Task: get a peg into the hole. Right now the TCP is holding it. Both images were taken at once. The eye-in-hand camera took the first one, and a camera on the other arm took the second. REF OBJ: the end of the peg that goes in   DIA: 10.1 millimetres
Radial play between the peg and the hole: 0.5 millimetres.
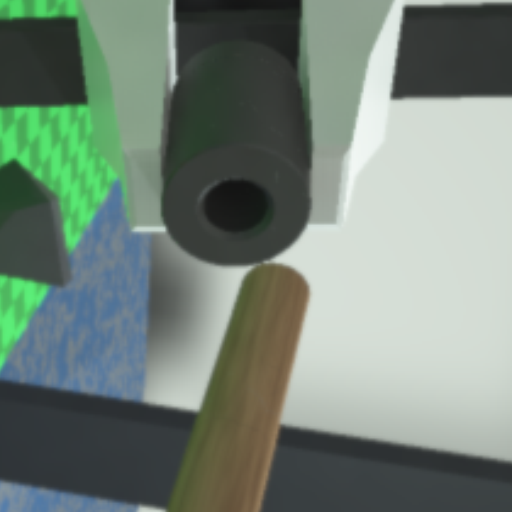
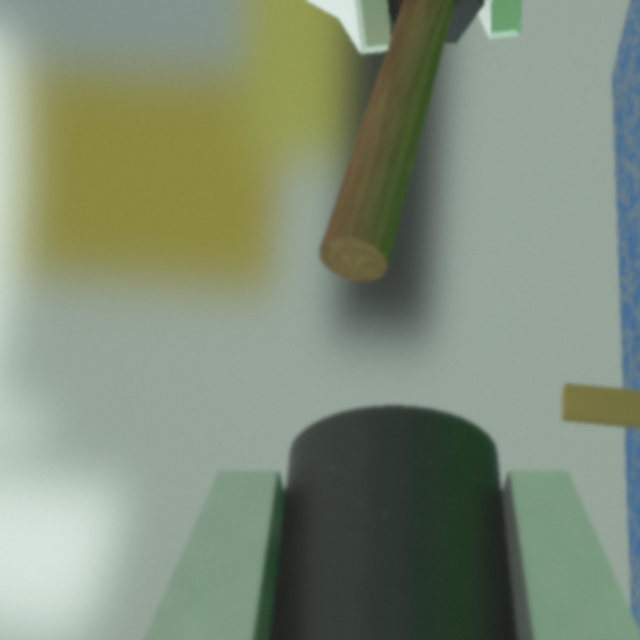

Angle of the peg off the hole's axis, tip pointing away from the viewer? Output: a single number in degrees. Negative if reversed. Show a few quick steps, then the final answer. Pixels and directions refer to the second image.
Tip at [352, 260]
50 mm back along its center line: [414, 52]
If it were straight, that would be at [362, 62]
The difference has a component of 14.2 px toward the viewer
At about 4.58 px/mm, that's 14.2 / 4.58 = 3.1 mm
Its back end leans asin(3.1 / 50) = 4° that way, so its tip points away from the viewer
So: 4
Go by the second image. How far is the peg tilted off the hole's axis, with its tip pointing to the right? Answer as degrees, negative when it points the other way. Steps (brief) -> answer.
Tip at [352, 260]
50 mm back along its center line: [414, 52]
If it were straight, that would be at [362, 62]
The difference has a component of 51.3 px to the right
At about 5.28 px/mm, that's 51.3 / 5.28 = 9.7 mm
Its back end leans asin(9.7 / 50) = 11° that way, so its tip points to the left
So: -11
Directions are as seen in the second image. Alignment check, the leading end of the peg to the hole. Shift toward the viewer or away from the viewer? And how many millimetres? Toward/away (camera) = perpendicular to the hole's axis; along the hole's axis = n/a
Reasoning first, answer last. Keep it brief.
The second image: tip at [352, 260], hole at [393, 455]
The first image: tip at [275, 291], hole at [235, 210]
Let g be the gap along the axis, d the offset away from the second image's camera, and s the offset to the right in the second image
s ≈ -6.1 mm
In the second image it looks 26.8 mm out along the axis: 0.9 g - 0.44 d - 0.02 s = 26.8
In the first image it looks 11.5 mm out along the axis: 0.59 g + 0.81 d + 0.03 s = 11.5
Solving: g = 27.1 mm, d = -5.3 mm
So: 5.3 mm away
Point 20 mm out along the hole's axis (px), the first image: [234, 288]
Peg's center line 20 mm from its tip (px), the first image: [248, 385]
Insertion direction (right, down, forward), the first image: [0.07, -0.74, 0.67]
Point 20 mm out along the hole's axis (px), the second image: [393, 323]
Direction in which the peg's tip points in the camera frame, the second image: [-0.20, 0.76, -0.62]
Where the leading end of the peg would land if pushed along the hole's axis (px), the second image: [343, 434]
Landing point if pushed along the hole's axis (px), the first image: [271, 182]
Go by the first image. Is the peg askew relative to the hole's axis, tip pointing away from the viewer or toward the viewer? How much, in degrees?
4° away
